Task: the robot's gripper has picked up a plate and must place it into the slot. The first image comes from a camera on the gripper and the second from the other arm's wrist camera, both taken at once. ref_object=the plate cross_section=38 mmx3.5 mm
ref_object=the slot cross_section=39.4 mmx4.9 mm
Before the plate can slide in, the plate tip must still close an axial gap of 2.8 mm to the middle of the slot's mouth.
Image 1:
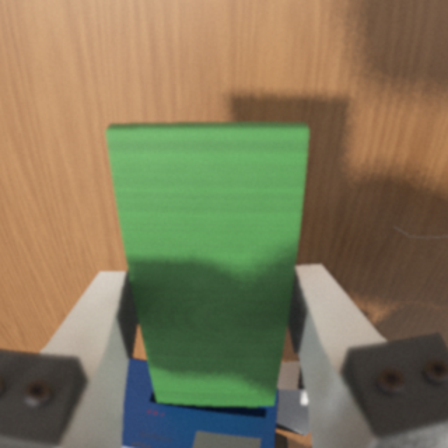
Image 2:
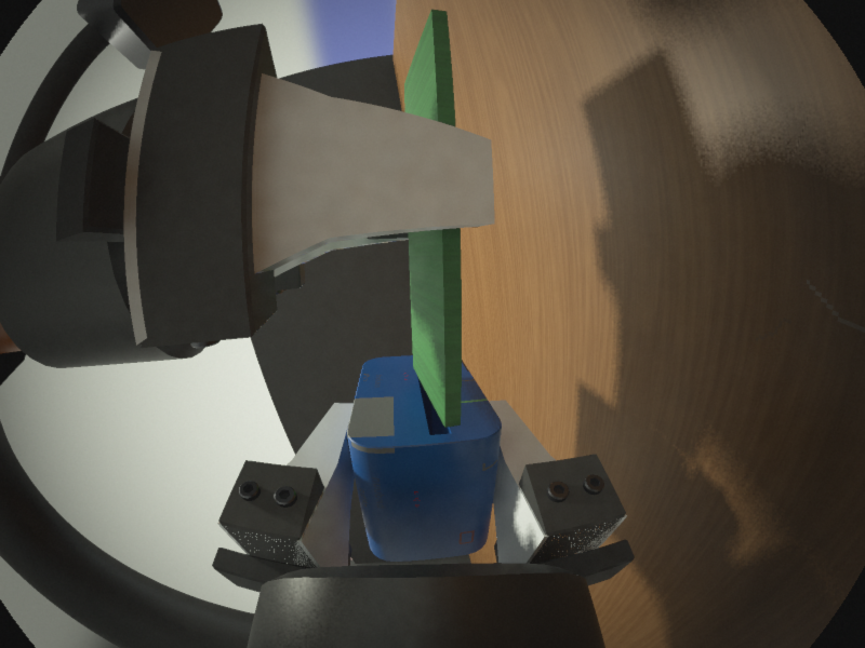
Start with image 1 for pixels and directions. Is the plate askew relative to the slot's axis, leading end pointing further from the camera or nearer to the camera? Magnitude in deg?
0 deg

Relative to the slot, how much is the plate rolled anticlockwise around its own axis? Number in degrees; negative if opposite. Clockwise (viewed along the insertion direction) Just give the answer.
7

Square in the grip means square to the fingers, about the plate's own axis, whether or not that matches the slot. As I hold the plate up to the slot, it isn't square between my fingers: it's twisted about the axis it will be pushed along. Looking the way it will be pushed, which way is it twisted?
Clockwise
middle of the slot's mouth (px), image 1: x=207, y=405
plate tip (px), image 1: x=215, y=401
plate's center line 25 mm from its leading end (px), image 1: x=213, y=358
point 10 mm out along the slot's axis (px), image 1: x=206, y=390
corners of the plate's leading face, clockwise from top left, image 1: x=158, y=393, x=273, y=397, x=273, y=406, x=157, y=402
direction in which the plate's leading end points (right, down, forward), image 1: [0.02, 0.89, 0.46]
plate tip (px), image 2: x=432, y=391
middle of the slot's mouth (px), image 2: x=430, y=396
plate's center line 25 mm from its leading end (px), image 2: x=430, y=299
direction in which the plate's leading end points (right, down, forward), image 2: [0.03, 0.97, 0.23]
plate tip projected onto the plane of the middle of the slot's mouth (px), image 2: x=432, y=400
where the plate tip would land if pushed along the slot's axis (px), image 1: x=215, y=405
